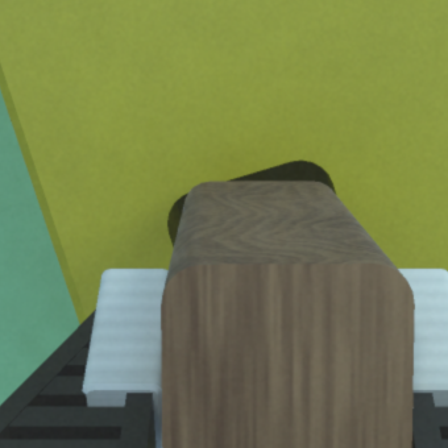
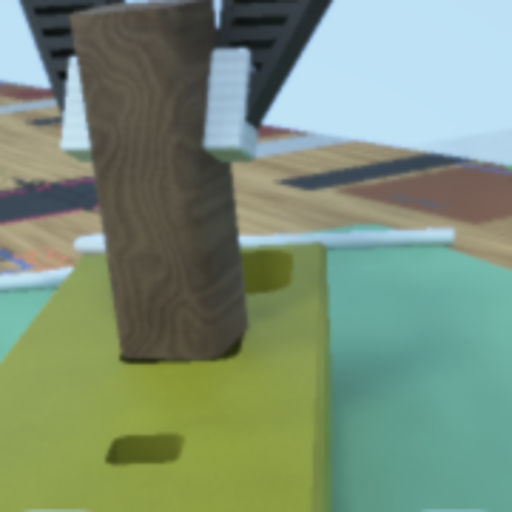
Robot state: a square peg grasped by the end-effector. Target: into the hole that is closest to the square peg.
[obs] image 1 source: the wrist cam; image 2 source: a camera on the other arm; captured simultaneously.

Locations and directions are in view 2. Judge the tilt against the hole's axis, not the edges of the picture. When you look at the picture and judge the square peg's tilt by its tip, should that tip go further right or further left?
The tip should go further left.

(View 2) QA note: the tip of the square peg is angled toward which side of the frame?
Right

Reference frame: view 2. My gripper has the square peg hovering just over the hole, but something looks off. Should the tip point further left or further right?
Further left.

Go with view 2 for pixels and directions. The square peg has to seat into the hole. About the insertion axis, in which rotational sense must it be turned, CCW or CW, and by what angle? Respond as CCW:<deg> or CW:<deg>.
CCW:16.9

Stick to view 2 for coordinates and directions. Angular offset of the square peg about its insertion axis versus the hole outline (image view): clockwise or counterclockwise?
clockwise

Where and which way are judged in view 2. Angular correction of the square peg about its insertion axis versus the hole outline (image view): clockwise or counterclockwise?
counterclockwise
